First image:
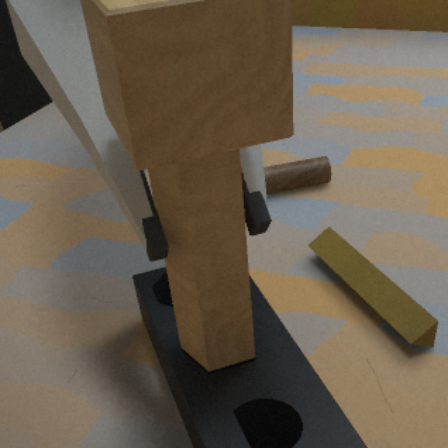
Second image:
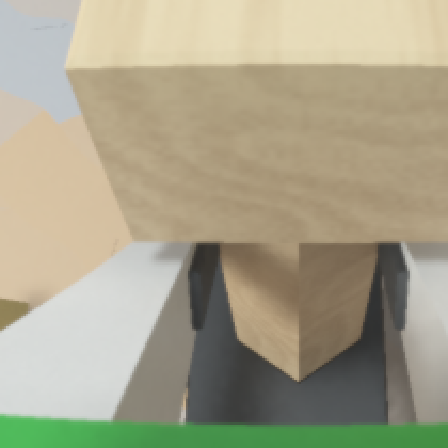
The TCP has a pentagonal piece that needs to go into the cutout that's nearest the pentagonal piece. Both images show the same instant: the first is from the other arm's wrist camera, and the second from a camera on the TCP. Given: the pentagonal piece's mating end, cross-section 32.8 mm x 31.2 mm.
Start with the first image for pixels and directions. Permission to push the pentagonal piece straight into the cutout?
Yes. It's lined up and straight, so guide it straight in.
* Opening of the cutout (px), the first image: (221, 346)
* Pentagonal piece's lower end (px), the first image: (221, 343)
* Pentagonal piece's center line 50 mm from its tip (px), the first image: (208, 242)
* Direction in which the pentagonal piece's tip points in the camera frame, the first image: [0.07, 0.74, 0.67]
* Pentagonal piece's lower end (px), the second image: (298, 321)
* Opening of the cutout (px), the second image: (298, 323)
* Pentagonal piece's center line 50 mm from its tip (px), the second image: (298, 236)
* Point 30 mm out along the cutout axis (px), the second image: (298, 278)
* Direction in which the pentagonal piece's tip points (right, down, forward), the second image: [0.00, 0.49, 0.87]
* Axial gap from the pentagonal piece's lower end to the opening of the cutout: 0.2 cm
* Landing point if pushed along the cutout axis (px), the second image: (298, 323)
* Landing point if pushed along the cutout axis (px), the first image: (221, 346)
